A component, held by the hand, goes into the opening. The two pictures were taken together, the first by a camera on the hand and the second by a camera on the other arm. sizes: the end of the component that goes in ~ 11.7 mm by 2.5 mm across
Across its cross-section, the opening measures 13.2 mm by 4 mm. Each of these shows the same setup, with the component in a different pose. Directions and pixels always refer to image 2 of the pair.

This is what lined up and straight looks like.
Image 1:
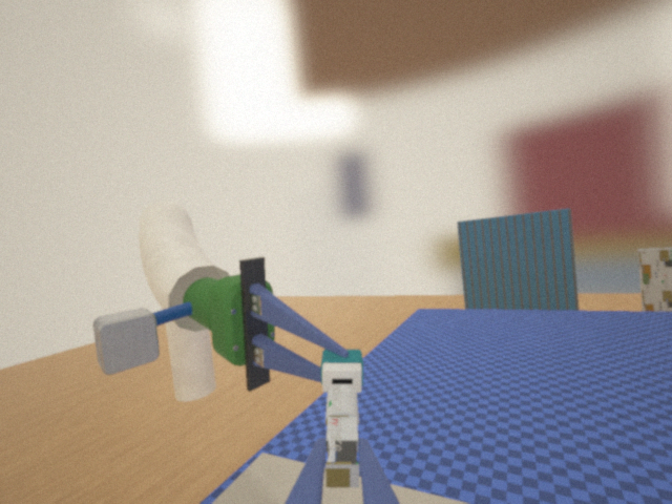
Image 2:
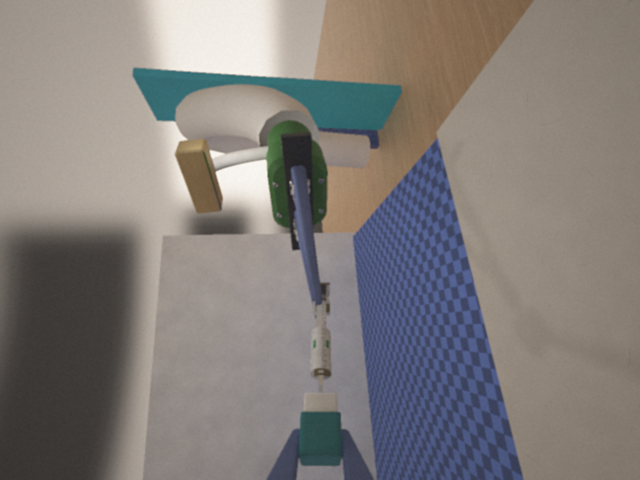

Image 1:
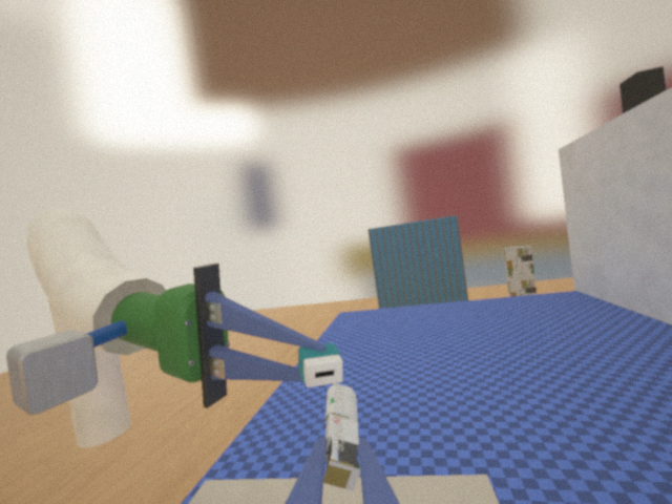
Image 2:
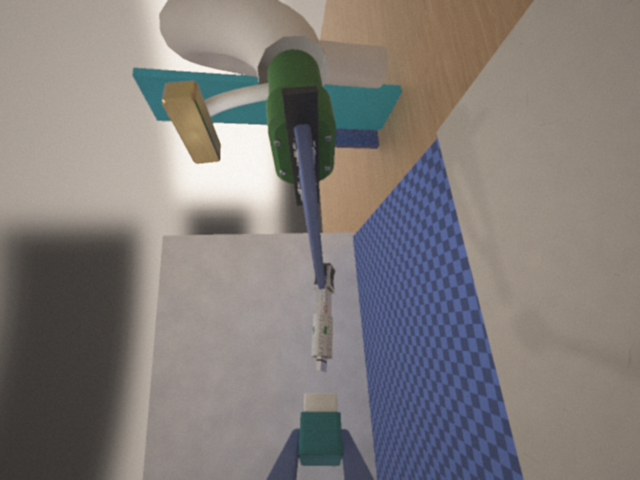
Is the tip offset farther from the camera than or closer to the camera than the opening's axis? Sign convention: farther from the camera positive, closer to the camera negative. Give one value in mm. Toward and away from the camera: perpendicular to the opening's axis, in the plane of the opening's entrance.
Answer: 6.4
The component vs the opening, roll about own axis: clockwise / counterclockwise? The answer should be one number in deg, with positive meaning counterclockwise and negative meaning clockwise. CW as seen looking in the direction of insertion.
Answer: -17
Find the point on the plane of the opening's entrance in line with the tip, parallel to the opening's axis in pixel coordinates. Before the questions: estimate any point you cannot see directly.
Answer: [321, 404]

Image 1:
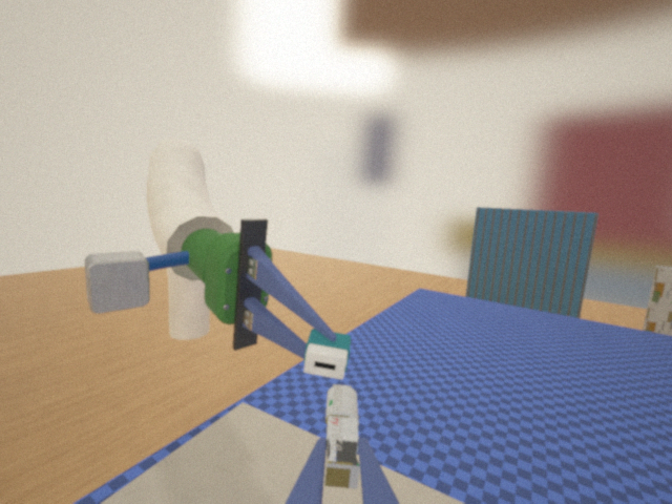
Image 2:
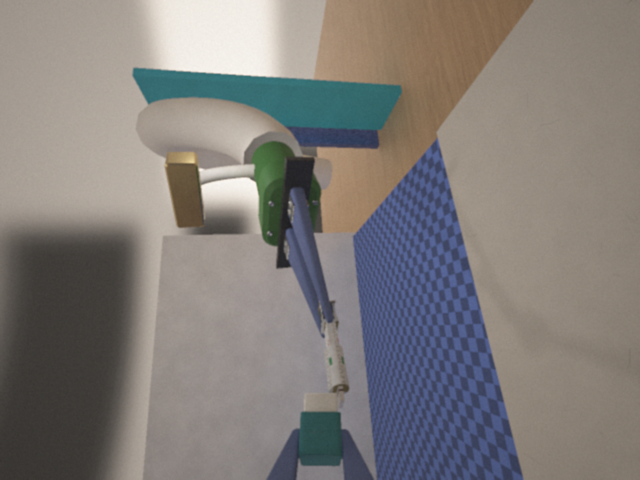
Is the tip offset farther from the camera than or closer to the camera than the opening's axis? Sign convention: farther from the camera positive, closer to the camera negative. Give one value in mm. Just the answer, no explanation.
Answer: 12.9
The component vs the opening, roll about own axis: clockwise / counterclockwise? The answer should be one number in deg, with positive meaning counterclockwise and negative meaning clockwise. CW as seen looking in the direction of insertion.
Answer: 4
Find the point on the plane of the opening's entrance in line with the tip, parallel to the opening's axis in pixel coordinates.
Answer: [341, 408]

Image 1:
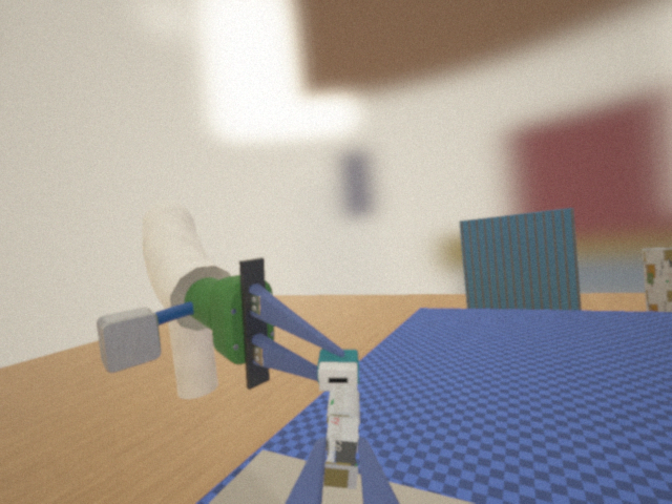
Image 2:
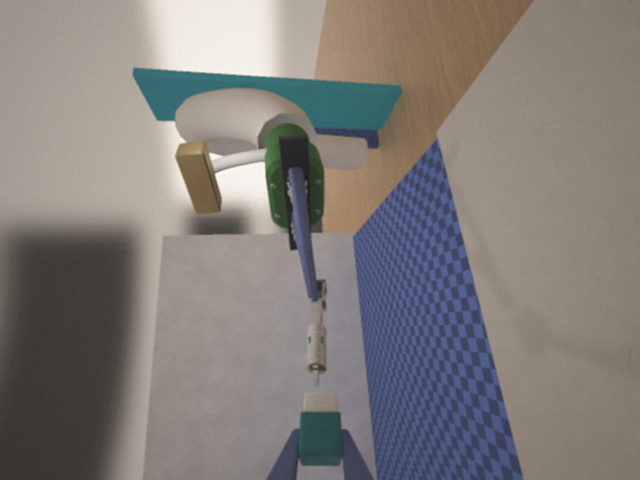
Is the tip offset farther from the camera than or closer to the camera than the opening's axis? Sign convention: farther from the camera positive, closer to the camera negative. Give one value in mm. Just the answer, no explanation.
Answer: 4.3
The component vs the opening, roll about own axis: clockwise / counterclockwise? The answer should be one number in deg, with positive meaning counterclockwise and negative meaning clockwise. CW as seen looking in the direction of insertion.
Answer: -4
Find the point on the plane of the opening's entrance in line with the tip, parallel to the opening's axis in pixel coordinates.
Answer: [315, 403]
